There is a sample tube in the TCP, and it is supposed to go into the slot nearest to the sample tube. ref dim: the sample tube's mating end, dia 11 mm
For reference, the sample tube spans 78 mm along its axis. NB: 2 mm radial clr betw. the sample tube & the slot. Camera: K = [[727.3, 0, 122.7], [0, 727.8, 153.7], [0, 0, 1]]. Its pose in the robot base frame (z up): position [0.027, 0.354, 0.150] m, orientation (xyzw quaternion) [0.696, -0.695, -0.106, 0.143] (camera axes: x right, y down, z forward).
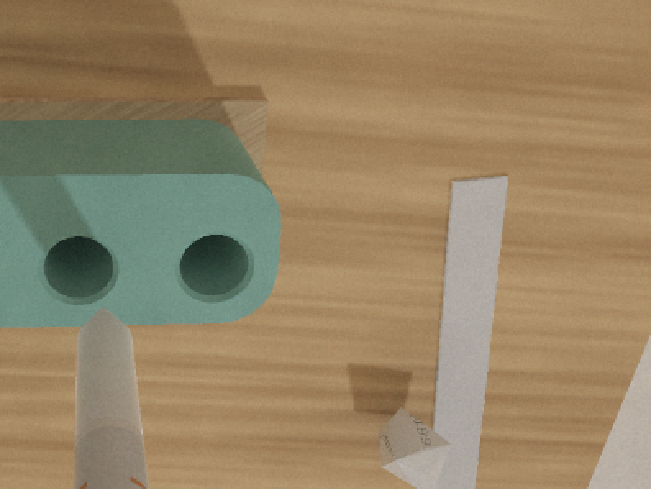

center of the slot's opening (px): (78, 270)
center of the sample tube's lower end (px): (103, 313)
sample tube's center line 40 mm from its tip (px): (109, 452)
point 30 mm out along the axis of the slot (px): (77, 355)
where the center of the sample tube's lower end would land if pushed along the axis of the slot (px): (102, 298)
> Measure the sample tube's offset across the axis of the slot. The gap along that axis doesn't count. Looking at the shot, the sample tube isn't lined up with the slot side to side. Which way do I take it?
Left
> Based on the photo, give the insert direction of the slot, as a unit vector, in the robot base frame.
[0.00, 0.00, -1.00]
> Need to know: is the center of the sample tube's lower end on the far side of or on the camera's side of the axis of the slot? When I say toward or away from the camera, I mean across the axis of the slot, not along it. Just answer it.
far side
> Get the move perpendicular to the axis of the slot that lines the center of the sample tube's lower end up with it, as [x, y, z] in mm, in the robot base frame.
[7.0, 5.1, 0.0]
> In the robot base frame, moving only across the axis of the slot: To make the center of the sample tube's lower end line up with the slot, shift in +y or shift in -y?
+y
